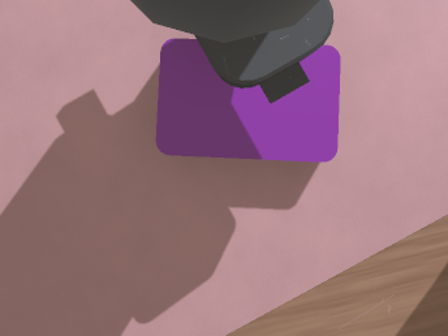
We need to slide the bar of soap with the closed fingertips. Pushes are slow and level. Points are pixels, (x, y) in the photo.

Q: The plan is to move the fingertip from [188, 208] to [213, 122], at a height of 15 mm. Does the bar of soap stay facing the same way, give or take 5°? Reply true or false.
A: false

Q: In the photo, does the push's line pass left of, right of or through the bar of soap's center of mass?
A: Left of it

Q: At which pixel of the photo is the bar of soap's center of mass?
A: [248, 100]
